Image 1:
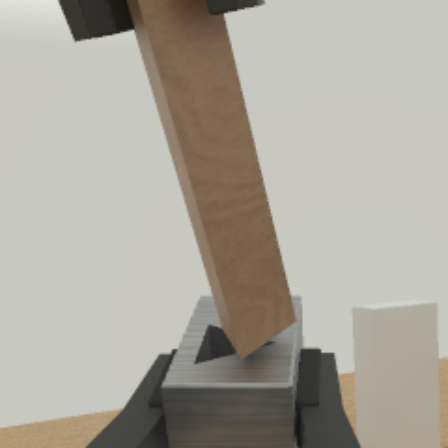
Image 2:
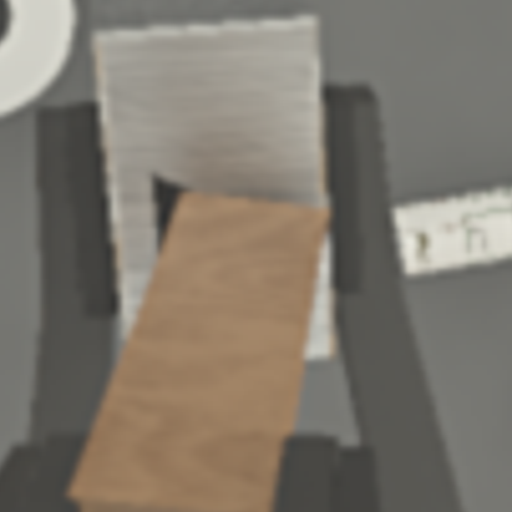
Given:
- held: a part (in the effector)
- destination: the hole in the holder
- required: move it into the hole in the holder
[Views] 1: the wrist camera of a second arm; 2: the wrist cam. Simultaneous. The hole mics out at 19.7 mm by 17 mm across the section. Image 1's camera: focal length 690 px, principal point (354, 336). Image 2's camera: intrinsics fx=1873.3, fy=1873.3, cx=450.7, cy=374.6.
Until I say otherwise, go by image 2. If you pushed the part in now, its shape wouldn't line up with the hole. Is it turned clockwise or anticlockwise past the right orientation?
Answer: It's turned anticlockwise past it.
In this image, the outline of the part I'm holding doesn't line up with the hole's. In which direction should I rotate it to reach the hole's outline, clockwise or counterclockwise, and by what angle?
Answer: Clockwise, 21°.
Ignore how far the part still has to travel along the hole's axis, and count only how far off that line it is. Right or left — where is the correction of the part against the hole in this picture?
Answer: Left
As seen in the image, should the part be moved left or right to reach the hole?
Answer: Left
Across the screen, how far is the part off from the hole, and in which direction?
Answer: 6 mm to the right
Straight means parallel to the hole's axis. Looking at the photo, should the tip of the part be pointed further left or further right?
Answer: It should be pointed further left.
